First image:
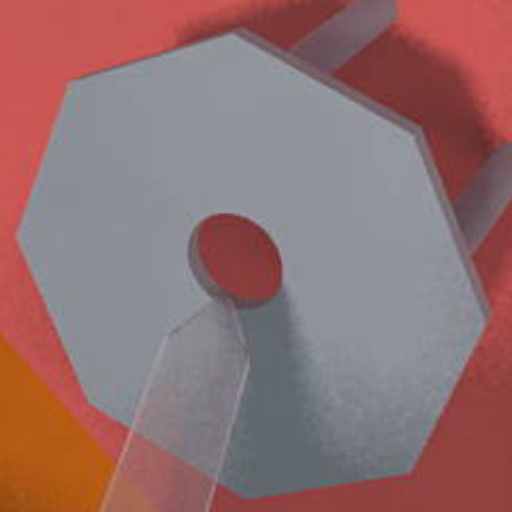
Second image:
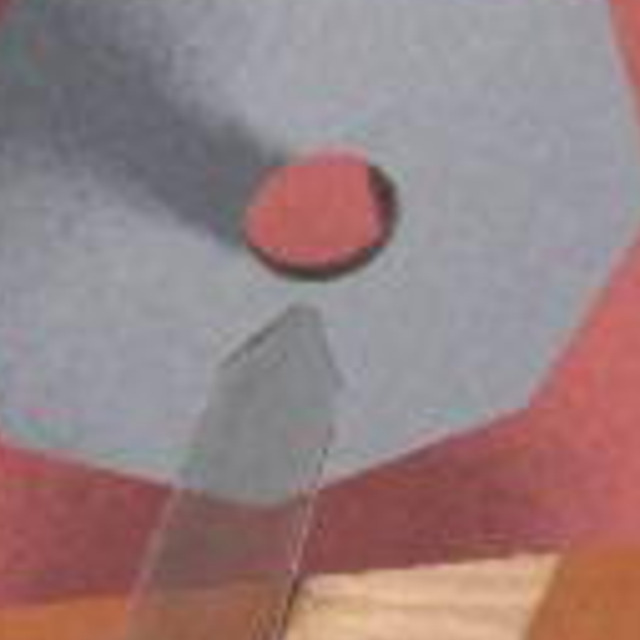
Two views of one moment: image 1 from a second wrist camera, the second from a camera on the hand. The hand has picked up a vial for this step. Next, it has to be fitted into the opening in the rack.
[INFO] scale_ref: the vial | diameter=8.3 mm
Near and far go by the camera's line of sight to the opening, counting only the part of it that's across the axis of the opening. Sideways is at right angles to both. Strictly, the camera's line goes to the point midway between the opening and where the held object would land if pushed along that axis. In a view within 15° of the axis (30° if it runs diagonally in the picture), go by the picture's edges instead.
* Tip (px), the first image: (222, 304)
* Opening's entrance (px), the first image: (234, 261)
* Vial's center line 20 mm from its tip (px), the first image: (170, 463)
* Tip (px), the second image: (303, 315)
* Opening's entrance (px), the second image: (322, 219)
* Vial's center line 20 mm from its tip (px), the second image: (230, 541)
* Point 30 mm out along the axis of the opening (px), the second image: (385, 515)
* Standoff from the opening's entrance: 8 mm
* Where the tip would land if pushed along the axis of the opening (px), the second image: (291, 246)
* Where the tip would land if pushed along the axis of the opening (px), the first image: (261, 265)

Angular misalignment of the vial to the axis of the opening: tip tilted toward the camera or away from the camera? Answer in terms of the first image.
Away

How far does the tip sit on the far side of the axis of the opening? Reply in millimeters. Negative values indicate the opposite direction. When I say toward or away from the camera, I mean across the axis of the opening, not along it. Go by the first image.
-2

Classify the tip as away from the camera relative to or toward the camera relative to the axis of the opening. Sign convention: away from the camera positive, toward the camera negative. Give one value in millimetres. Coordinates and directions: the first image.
-2

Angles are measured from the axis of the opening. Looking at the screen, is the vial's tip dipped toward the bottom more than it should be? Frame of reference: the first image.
No

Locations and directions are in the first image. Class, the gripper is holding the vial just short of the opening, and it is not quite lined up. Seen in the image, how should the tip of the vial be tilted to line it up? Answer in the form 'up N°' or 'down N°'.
down 18°

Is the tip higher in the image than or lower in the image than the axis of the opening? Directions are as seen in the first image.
Lower

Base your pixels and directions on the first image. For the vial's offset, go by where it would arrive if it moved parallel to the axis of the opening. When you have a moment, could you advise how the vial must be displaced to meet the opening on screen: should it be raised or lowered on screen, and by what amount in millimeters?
Raised, 2 mm

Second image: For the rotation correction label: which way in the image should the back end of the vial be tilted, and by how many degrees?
Right, 19°

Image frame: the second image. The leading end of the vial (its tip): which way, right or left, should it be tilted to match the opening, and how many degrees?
Left, 19°
